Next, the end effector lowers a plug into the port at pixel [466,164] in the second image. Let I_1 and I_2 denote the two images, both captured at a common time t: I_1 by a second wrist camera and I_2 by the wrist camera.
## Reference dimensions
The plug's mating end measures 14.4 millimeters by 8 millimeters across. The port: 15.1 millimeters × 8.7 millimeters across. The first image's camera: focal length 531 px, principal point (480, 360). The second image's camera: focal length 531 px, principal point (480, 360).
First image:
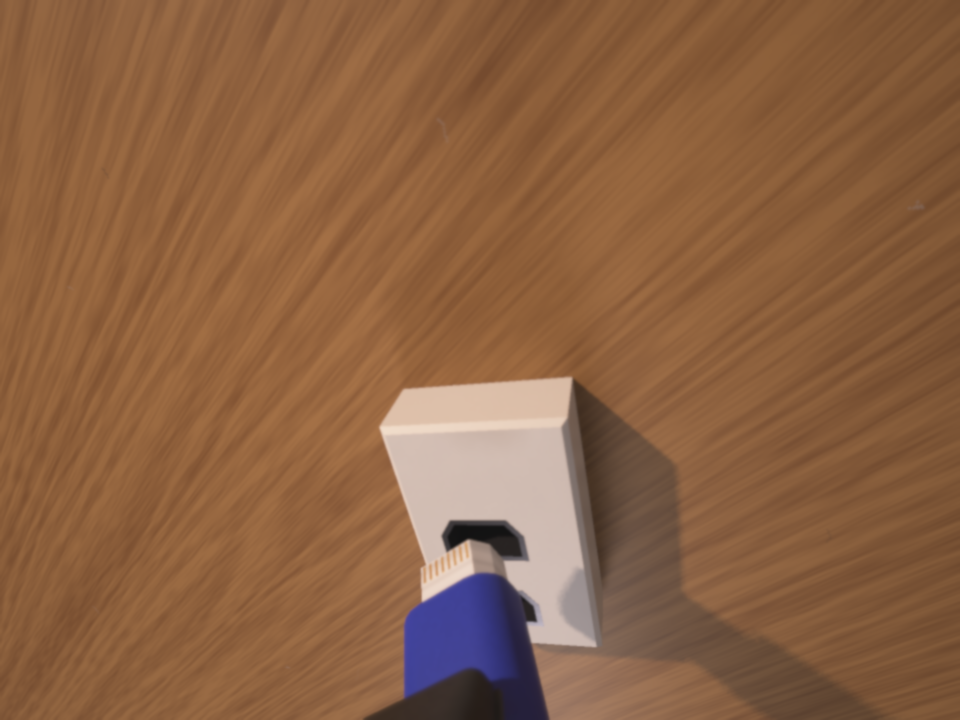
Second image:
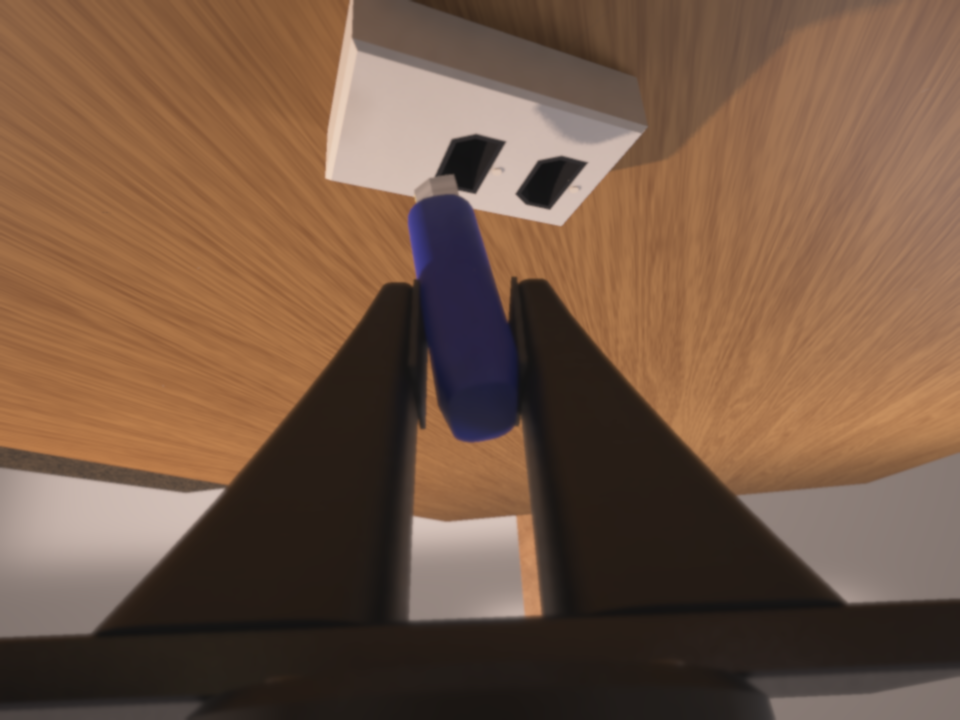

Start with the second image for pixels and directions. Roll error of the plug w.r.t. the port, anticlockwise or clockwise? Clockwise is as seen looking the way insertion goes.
Anticlockwise

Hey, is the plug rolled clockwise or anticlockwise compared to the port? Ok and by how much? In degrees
Anticlockwise, 21.3°

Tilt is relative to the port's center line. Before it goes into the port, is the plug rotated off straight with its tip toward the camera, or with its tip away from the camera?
It's rotated with its tip away from the camera.

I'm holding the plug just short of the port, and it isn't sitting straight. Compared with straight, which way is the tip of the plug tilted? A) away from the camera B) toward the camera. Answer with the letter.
A

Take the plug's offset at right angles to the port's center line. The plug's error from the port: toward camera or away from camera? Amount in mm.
Toward camera, 2.2 mm.

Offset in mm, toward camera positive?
2.2 mm

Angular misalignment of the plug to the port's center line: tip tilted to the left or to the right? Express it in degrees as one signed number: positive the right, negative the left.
-6.9

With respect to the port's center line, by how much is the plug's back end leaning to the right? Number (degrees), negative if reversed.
6.9

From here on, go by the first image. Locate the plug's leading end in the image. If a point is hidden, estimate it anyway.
(457, 566)

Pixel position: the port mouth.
(482, 540)

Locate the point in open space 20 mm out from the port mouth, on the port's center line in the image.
(459, 629)

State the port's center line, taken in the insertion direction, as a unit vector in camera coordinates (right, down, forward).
[0.21, -0.47, 0.86]

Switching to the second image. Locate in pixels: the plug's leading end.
(436, 208)

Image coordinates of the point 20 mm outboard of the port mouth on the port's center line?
(472, 242)

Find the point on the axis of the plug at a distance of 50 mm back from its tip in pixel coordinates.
(482, 407)

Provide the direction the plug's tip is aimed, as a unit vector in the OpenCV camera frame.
[-0.18, -0.75, 0.63]

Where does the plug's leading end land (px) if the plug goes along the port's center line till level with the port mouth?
(434, 158)

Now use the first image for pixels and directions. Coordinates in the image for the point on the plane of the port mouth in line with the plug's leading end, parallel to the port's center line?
(473, 513)

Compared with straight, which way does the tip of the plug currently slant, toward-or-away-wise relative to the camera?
Away from the camera

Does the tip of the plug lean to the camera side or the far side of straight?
It leans to the far side, by 8.0°.
